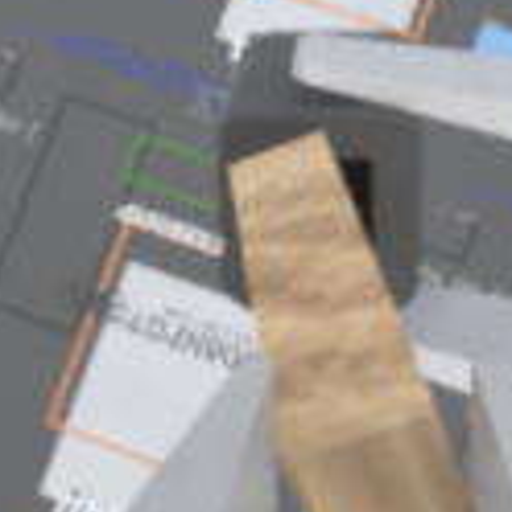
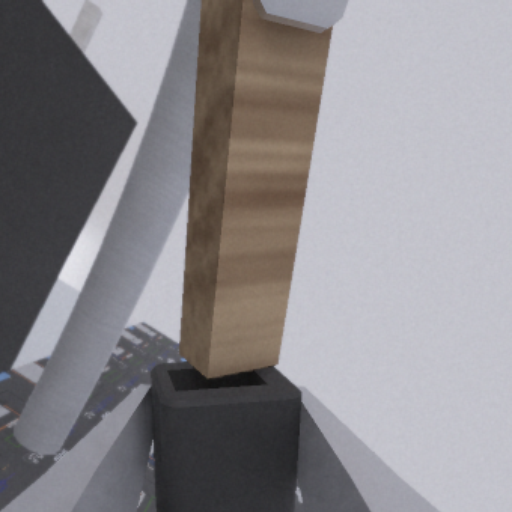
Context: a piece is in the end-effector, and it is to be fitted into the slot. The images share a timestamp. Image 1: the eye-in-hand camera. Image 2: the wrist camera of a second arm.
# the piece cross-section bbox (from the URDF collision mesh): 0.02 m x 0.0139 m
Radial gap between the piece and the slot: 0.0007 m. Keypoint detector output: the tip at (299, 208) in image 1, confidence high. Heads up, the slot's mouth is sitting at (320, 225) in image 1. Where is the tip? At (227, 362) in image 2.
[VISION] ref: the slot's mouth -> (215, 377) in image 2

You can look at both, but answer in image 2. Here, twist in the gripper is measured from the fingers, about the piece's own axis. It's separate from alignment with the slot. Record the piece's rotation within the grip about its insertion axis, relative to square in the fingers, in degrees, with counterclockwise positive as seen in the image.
+20°
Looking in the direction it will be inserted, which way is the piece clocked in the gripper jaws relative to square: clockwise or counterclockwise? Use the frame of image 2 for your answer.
Counterclockwise
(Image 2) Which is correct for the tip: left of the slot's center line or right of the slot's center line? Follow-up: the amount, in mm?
Right, 3.0 mm
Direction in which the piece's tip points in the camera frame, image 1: [-0.05, -0.36, 0.93]
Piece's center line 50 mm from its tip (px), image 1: (346, 365)
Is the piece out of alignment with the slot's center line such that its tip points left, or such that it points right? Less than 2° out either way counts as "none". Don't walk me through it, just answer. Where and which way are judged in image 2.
Left
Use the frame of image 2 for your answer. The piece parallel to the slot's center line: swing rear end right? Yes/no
No
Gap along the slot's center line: 2.5 mm
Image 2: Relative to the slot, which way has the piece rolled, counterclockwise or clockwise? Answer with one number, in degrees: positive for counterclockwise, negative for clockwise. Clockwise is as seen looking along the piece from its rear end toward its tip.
+19
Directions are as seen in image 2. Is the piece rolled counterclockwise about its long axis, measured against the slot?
Yes
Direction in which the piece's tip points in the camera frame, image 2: [-0.06, 0.90, 0.43]
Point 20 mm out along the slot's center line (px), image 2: (215, 294)
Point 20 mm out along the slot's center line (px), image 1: (314, 287)
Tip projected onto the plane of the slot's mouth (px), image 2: (227, 372)
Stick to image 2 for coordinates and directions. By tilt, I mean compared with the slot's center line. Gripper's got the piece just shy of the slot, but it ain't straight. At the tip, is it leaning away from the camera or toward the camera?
Away
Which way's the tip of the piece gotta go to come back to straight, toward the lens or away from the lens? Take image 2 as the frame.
Toward
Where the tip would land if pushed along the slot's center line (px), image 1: (300, 201)
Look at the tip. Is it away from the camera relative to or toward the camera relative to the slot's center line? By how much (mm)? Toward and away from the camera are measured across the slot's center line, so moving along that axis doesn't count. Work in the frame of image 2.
Away, 3.7 mm
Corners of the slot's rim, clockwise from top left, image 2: (166, 370), (248, 364), (268, 384), (175, 391)
